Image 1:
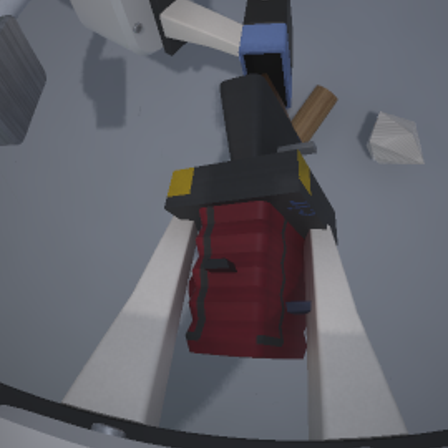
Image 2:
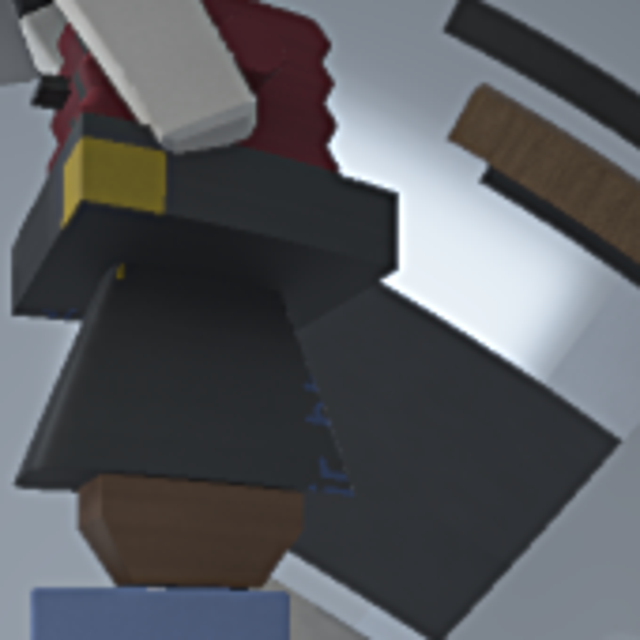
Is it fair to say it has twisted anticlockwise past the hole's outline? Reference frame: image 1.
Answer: Yes
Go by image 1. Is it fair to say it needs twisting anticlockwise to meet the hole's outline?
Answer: No
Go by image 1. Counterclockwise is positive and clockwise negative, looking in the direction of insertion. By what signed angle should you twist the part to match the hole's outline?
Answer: -15°
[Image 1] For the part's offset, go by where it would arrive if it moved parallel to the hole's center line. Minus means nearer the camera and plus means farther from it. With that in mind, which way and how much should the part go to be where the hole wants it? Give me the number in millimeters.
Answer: -3.6 mm
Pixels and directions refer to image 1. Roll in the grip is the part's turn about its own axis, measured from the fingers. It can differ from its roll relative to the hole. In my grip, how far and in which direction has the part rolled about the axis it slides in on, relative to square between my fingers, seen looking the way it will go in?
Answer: 25° counterclockwise
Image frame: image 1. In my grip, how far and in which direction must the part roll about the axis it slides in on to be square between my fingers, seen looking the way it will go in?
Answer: 25° clockwise
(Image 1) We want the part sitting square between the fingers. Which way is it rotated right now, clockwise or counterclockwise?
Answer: Right now it's rotated counterclockwise, by 25°.
